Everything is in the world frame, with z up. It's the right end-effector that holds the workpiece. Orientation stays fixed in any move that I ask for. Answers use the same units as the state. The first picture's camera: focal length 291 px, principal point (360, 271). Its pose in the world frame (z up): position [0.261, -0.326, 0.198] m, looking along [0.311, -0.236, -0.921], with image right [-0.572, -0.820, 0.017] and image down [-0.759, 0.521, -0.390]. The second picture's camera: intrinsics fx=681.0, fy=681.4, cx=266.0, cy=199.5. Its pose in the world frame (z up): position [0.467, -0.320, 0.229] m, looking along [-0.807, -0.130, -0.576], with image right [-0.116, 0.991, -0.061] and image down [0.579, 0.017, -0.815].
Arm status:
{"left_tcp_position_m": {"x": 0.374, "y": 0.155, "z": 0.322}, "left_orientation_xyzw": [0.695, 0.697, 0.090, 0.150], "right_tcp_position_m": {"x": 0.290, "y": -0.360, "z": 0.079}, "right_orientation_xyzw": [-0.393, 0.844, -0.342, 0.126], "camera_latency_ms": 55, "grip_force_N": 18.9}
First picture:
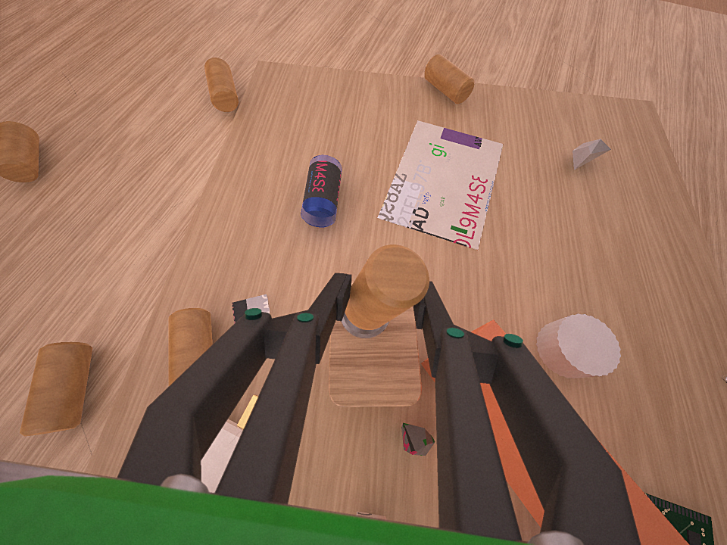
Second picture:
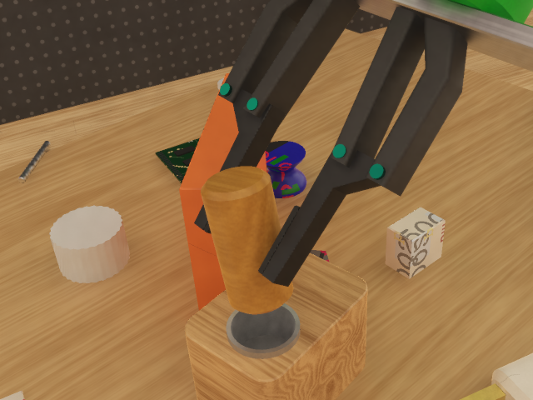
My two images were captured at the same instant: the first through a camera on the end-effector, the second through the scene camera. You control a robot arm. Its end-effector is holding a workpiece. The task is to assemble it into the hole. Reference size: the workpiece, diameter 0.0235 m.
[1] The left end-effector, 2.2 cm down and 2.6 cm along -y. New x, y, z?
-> {"x": 0.374, "y": 0.129, "z": 0.300}

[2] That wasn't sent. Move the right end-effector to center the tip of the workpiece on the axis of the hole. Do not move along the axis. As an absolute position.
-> {"x": 0.291, "y": -0.360, "z": 0.079}
